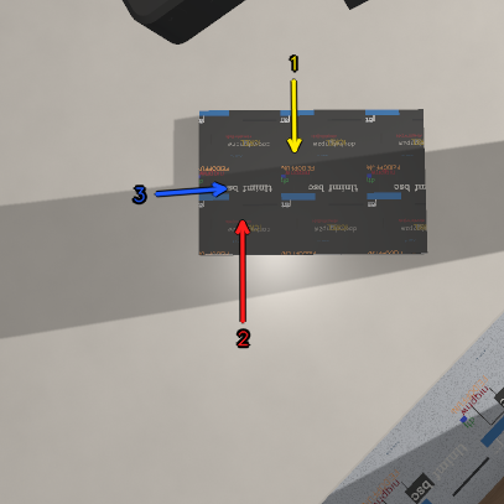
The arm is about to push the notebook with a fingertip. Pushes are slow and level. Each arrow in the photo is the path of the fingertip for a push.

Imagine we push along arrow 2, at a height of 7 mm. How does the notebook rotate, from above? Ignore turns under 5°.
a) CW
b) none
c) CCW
a
